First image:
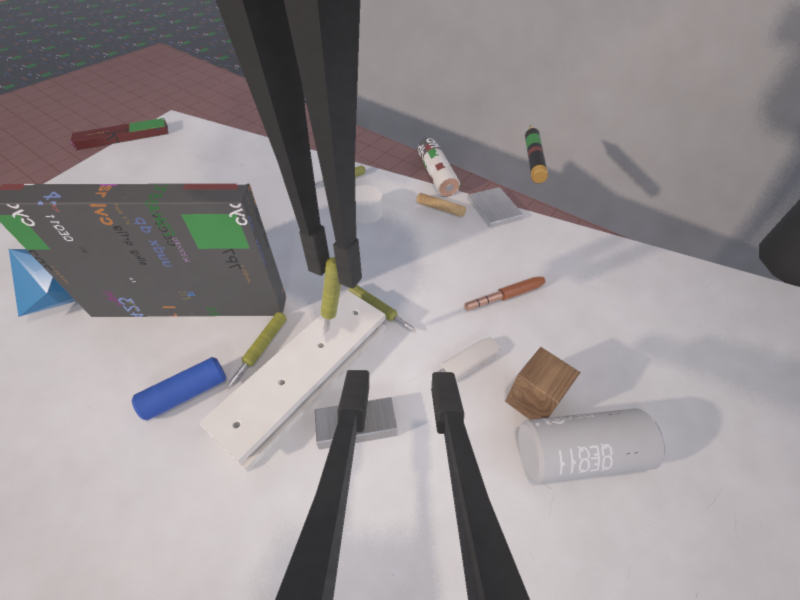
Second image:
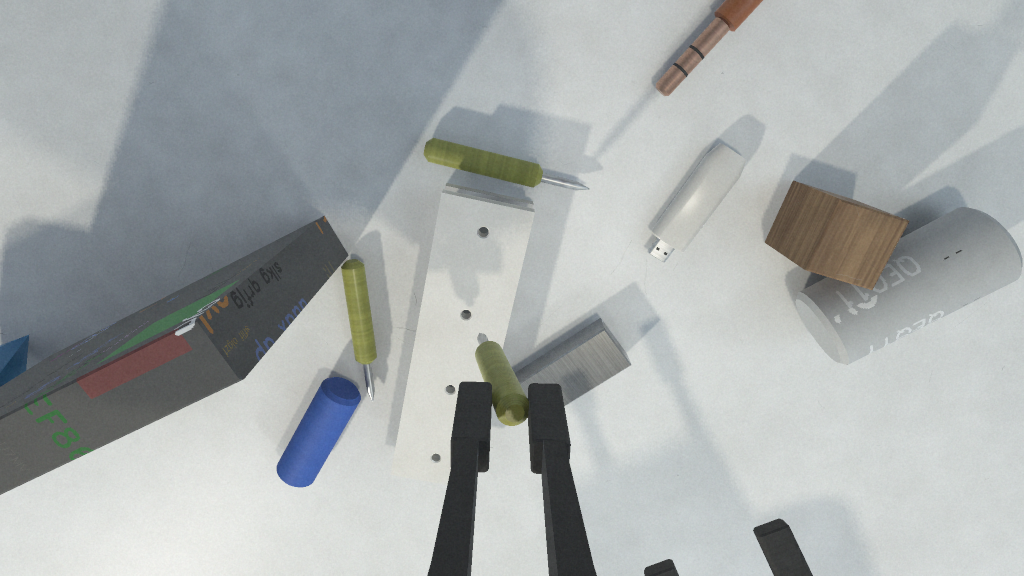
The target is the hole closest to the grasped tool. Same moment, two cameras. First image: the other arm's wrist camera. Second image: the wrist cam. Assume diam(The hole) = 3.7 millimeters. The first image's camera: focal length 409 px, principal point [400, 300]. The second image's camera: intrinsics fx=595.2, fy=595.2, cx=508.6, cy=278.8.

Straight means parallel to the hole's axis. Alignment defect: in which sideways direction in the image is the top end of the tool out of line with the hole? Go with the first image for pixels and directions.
Right

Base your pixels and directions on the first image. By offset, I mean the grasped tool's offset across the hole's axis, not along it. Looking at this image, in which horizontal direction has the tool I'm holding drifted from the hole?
To the right.

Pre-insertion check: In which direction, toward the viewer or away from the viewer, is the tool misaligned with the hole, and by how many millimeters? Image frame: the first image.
Toward the viewer, 4 mm

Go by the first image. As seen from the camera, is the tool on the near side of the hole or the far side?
near

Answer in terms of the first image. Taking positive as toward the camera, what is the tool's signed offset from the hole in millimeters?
+4 mm
